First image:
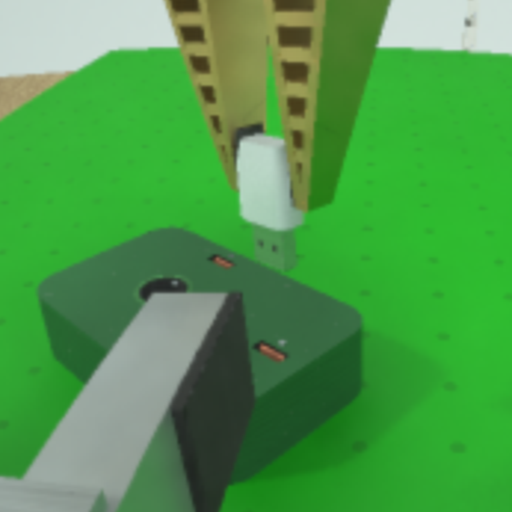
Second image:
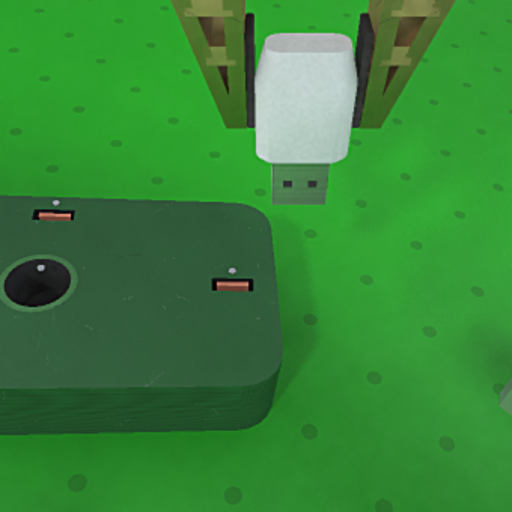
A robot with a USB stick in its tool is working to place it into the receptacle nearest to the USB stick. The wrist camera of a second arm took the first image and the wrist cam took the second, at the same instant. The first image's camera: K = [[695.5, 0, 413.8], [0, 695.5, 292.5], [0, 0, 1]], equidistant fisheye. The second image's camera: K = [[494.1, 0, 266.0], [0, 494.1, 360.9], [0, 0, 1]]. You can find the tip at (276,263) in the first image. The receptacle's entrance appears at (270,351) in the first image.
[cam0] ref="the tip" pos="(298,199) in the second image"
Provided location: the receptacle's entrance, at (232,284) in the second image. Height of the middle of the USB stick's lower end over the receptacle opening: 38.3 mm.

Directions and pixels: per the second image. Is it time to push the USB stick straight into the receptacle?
Not yet. Swing the USB stick's upper end 5° right, pivoting on its tip. Roll it 4° counterclockwise, as seen from its upper end. Shift the USB stick 14.2 mm left and 5.6 mm farther from the camera. Then push it straight in.
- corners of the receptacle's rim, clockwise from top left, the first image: (250,346), (261,339), (290,355), (278,362)
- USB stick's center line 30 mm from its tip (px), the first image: (266,151)
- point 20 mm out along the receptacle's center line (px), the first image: (266,295)
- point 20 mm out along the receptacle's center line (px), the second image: (235,234)
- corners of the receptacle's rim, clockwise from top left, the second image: (211,277), (253,278), (254,291), (211,290)
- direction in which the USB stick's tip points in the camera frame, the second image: [0.00, 0.55, 0.83]
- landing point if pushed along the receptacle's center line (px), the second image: (278,304)
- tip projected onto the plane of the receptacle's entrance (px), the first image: (283,380)
